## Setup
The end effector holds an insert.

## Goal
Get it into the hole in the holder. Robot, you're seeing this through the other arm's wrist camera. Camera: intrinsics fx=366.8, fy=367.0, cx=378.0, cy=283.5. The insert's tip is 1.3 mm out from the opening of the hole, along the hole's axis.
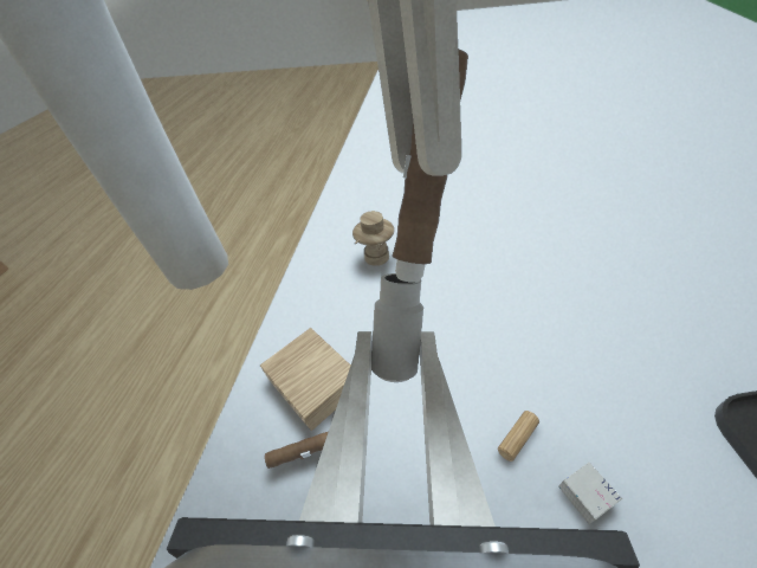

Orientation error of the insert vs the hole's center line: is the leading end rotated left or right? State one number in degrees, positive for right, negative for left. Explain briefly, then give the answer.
Leading end at [408, 279]
20 mm back along its center line: [420, 211]
If it were straight, that would be at [413, 210]
The difference has a component of 6.1 px right
At about 3.57 px/mm, that's 6.1 / 3.57 = 1.7 mm
Its rear end leans asin(1.7 / 20) = 5° that way, so its leading end points left
Answer: -5
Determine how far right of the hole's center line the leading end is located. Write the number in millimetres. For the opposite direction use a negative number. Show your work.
Leading end at [408, 279], hole at [401, 278]
Gap along the axis ≈ 1.3 mm
Pushed straight in, it lands at [407, 283]
Its miss has a component of 7.0 px right
Scale that way ≈ 3.3 px/mm
Offset = 7.0 / 3.3 = 2.1 mm
Answer: 2.1
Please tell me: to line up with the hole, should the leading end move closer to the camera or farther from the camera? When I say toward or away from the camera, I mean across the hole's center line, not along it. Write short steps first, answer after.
Leading end at [408, 279], hole at [401, 278]
Gap along the axis ≈ 1.3 mm
Pushed straight in, it lands at [407, 283]
Its miss has a component of 4.2 px closer to the camera
Scale that way ≈ 0.9 px/mm
Offset = 4.2 / 0.9 = 4.7 mm
Answer: farther
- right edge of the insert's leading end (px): [419, 281]
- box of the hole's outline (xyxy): [385, 274, 416, 283]
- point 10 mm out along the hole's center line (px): [403, 247]
